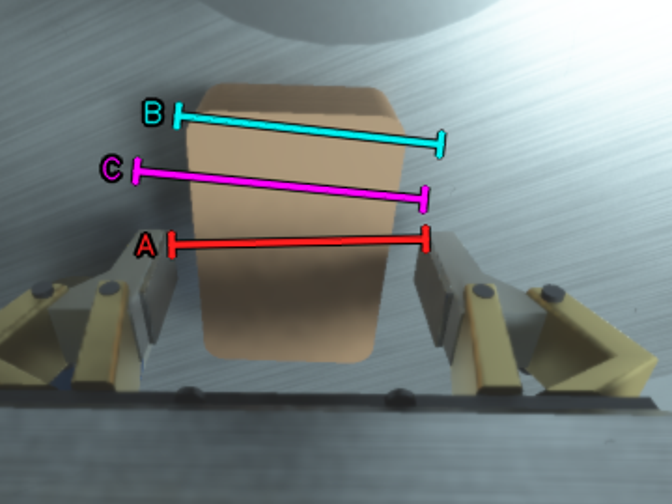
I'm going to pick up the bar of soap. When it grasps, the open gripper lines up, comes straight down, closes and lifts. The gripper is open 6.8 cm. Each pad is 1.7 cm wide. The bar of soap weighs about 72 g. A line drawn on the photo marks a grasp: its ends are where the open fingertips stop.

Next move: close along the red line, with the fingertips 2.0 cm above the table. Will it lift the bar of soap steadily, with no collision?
Yes
